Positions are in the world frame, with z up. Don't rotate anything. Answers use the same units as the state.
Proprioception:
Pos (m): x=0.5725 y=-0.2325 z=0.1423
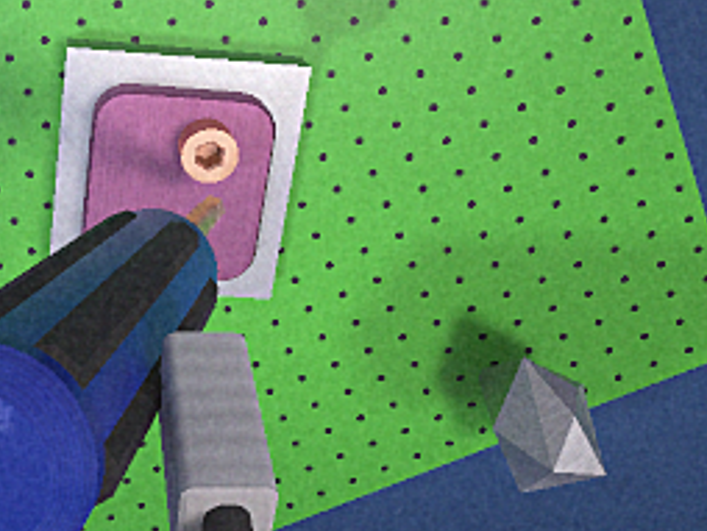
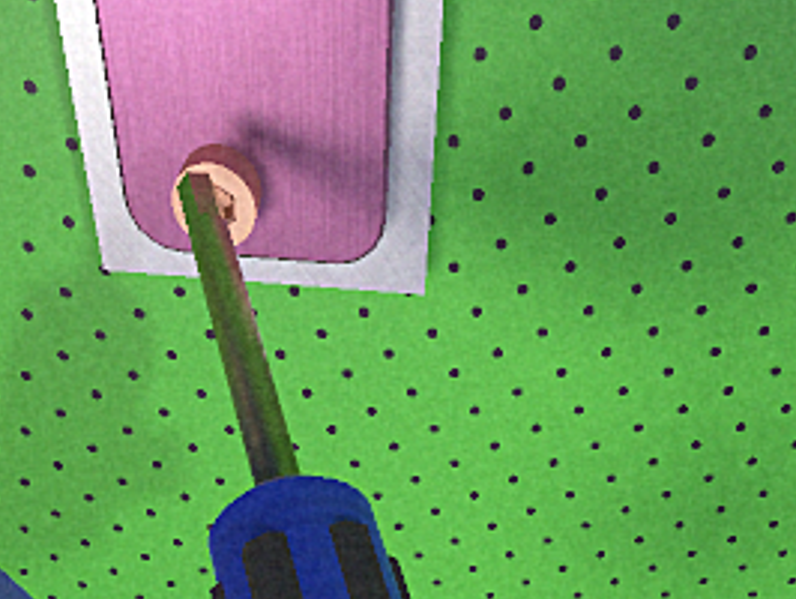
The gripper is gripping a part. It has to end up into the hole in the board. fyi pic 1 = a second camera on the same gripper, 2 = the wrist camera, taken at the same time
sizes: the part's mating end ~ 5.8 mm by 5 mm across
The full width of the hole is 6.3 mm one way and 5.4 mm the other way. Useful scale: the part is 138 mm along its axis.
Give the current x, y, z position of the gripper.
x=0.5725 y=-0.2325 z=0.1423
